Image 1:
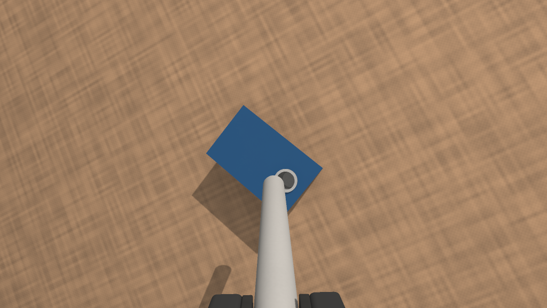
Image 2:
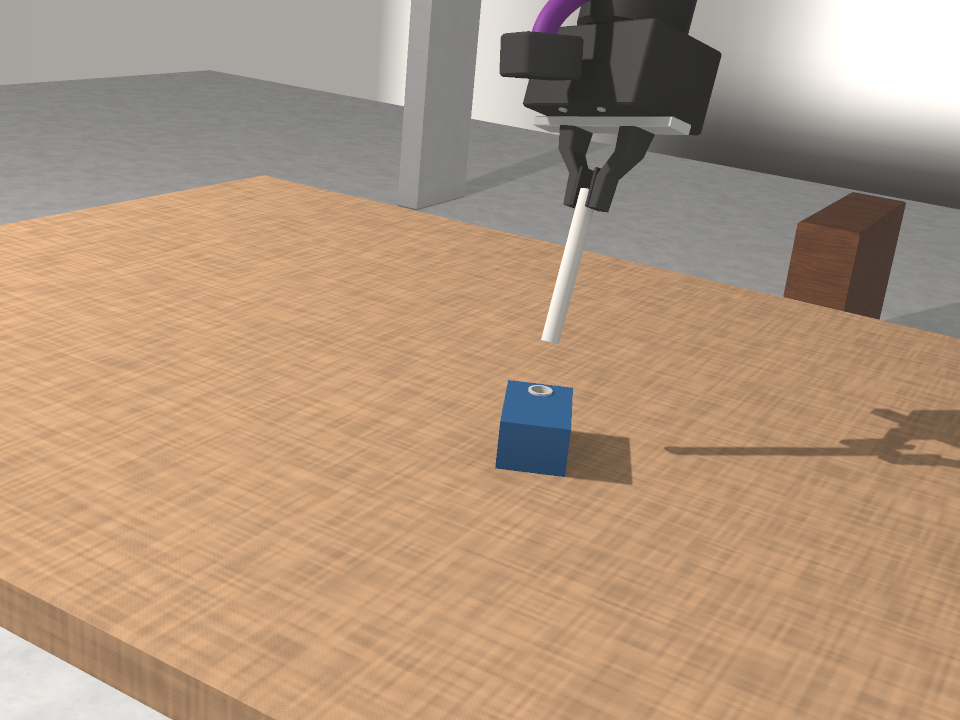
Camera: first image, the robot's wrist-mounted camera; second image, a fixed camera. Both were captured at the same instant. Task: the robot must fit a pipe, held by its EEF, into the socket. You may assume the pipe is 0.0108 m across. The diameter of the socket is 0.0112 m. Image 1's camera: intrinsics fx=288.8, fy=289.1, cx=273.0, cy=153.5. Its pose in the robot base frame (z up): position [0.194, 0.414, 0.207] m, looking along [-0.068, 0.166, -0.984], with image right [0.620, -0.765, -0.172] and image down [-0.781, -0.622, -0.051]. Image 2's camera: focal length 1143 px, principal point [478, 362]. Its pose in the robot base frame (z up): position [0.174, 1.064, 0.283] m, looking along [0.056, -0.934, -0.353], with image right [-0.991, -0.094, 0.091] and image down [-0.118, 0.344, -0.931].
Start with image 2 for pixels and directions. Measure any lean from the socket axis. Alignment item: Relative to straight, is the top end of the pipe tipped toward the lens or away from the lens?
The top end is tipped 19° away from the lens.
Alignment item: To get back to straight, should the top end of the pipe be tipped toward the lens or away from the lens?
The top end should be tipped 19° toward the lens.
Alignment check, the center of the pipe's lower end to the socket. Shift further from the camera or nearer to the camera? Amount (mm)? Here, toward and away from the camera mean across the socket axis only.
further, 0.9 mm
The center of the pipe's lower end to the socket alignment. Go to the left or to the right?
left
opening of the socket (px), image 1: [285, 180]
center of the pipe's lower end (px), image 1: [273, 185]
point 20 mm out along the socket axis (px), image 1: [280, 182]
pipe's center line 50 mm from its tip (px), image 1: [274, 239]
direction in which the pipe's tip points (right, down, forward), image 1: [-0.01, -0.26, 0.96]
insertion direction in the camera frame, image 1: [0.17, 0.05, 0.98]
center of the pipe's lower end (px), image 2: [549, 342]
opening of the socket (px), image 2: [540, 389]
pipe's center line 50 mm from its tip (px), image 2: [571, 259]
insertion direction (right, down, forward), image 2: [-0.09, 0.93, 0.35]
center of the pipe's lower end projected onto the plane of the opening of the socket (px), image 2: [544, 390]
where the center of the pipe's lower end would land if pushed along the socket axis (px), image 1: [282, 182]
